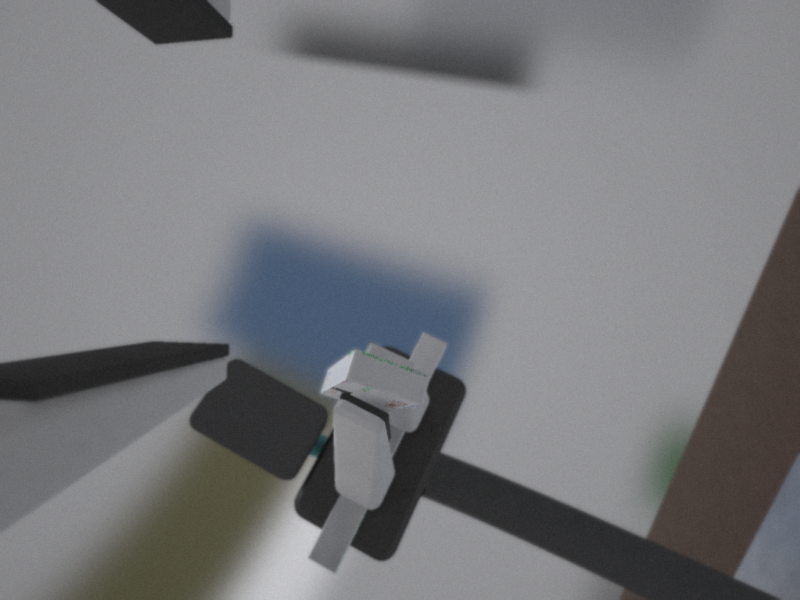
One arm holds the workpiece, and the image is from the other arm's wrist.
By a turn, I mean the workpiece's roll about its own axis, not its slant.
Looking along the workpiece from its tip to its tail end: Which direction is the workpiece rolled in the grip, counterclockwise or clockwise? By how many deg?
counterclockwise, 12°

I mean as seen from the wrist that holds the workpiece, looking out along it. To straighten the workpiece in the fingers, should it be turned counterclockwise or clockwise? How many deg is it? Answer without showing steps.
counterclockwise, 12°

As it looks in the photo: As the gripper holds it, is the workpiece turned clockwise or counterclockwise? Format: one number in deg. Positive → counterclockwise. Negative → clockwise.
12
